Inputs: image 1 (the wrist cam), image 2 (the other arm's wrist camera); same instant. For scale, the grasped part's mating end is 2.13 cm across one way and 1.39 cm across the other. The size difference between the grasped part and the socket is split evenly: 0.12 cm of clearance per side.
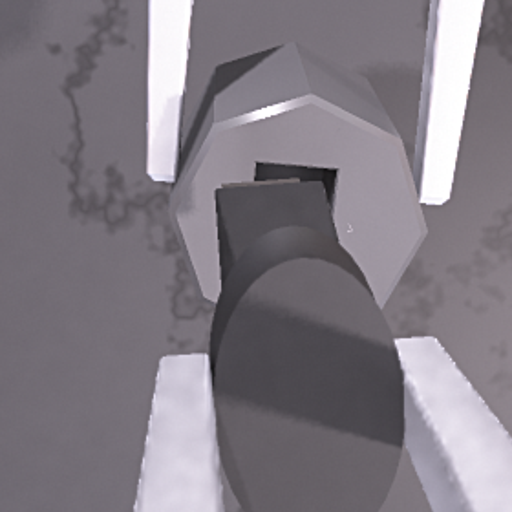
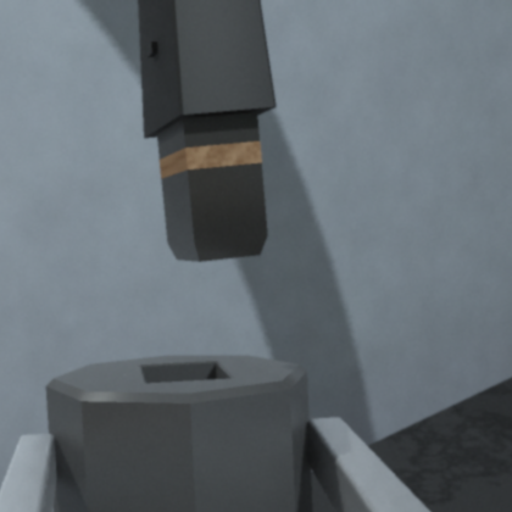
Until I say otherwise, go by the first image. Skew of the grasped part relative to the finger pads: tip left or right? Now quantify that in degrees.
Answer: 0 degrees

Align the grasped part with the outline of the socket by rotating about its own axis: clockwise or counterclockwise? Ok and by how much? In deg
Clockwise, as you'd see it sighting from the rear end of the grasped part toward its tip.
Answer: clockwise, 9 degrees

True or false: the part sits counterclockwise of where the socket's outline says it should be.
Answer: True.

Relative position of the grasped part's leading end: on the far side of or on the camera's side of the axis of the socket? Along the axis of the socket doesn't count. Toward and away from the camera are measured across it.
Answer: camera's side

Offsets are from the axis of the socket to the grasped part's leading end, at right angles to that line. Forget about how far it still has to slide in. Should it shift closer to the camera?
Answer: No

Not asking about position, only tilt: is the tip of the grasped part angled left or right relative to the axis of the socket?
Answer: left

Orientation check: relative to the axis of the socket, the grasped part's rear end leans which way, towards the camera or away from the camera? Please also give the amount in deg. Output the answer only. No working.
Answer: towards, 1 degree
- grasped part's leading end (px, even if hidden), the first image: [261, 231]
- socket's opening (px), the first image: [290, 222]
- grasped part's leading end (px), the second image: [216, 257]
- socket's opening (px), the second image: [183, 371]
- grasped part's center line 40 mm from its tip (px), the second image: [197, 48]
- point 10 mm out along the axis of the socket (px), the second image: [181, 322]
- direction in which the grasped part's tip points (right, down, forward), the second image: [0.10, 0.99, 0.10]
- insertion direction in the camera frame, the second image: [0.06, 1.00, 0.07]
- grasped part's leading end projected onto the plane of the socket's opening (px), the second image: [221, 372]
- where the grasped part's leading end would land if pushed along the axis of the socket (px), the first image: [258, 195]
